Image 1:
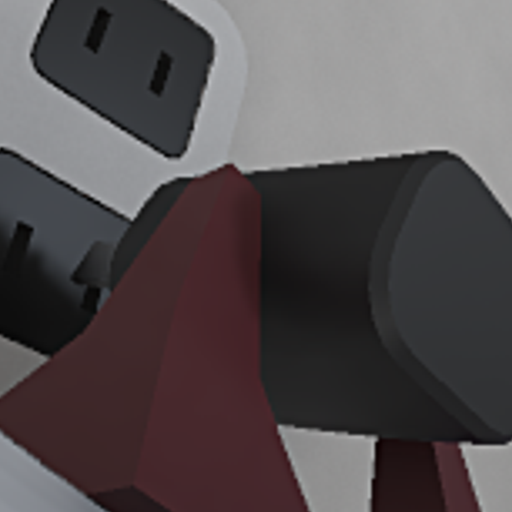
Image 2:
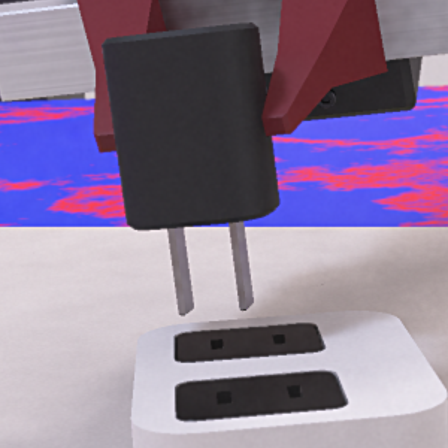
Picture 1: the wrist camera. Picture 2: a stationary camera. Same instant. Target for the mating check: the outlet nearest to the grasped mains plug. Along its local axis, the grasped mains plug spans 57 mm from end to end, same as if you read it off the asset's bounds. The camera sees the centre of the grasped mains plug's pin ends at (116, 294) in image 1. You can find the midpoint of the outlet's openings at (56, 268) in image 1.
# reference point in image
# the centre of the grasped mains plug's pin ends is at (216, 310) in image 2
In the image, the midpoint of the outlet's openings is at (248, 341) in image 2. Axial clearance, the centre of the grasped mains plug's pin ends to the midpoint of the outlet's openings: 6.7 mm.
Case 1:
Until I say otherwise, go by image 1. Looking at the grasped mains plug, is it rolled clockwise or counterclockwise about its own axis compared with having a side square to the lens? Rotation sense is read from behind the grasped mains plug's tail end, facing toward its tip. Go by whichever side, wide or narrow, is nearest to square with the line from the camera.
Clockwise

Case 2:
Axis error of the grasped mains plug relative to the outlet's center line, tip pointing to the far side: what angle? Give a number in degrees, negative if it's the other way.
-2

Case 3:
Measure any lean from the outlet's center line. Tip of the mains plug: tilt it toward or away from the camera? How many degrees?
Away, 2°

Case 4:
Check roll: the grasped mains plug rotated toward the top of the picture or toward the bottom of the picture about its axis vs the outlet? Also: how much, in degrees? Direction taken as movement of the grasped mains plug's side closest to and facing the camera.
Up, 17°

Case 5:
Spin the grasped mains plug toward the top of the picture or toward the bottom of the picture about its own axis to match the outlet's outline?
Down

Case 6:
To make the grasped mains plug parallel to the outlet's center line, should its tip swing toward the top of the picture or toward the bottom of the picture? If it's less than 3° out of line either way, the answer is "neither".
Down

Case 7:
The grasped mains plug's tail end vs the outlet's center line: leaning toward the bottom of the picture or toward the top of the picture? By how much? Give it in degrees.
Down, 4°

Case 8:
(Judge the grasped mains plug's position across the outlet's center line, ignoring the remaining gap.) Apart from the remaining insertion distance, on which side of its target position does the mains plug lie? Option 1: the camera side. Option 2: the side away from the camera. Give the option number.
2

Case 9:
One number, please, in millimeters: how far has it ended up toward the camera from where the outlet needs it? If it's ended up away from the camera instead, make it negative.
-5 mm

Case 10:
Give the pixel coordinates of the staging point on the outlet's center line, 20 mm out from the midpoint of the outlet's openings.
(140, 262)

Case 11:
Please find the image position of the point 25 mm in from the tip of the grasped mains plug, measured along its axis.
(246, 302)

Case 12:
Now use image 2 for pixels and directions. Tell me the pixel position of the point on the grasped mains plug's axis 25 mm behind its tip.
(201, 188)

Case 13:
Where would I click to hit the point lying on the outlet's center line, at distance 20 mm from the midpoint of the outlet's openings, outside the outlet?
(242, 245)

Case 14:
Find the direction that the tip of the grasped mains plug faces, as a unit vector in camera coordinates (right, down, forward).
[0.11, 0.98, 0.15]

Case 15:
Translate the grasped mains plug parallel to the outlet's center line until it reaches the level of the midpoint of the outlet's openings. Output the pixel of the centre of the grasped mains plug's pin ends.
(219, 342)

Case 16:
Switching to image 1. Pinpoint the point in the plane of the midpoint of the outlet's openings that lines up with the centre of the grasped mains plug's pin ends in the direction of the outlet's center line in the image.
(89, 294)

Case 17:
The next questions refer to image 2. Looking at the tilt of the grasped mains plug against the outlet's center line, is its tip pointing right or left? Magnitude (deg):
Right, 4°

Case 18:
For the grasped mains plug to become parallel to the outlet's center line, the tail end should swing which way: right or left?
Right

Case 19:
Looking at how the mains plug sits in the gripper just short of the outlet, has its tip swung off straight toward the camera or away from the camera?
Its tip has swung 3° toward the camera.

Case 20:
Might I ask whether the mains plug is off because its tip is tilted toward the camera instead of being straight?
Yes
